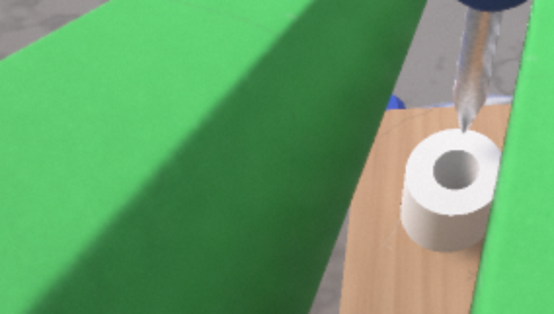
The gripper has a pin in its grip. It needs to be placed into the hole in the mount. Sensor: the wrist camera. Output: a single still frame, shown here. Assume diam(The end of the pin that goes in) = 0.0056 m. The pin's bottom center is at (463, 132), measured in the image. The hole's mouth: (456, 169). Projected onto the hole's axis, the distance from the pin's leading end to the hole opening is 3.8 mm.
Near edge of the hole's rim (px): (452, 189)
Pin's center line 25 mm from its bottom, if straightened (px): (483, 18)
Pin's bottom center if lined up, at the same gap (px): (459, 153)
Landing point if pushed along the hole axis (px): (460, 147)
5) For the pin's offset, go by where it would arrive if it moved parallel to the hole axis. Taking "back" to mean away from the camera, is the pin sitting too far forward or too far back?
too far back
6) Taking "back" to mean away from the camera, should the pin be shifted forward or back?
forward
